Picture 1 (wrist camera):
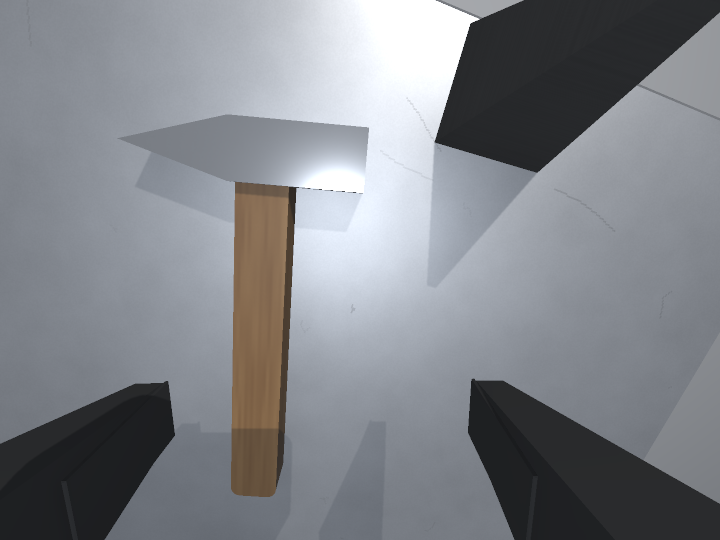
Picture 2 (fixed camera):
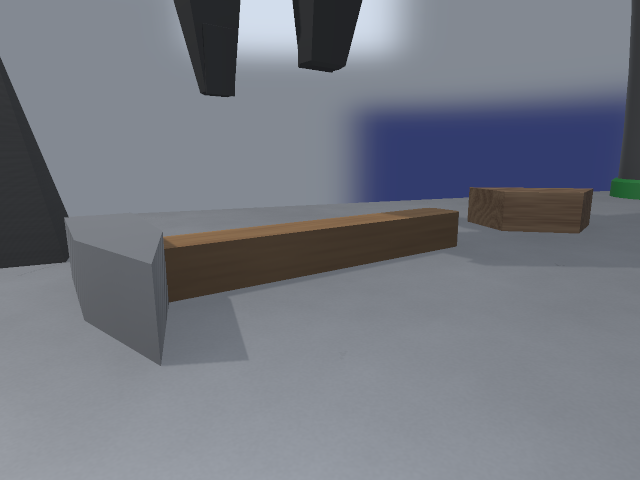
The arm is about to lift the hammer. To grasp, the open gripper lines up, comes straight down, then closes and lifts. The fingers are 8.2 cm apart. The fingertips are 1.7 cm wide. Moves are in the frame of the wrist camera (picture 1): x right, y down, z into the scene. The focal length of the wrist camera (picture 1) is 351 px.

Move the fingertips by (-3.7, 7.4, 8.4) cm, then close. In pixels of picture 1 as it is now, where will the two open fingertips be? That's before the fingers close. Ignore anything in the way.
(187, 488) and (346, 486)

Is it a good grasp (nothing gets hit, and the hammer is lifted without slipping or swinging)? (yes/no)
no

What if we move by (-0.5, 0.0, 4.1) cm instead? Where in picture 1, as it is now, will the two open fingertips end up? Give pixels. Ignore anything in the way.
(215, 367) and (423, 365)

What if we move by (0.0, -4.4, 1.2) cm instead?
(193, 251) and (457, 249)
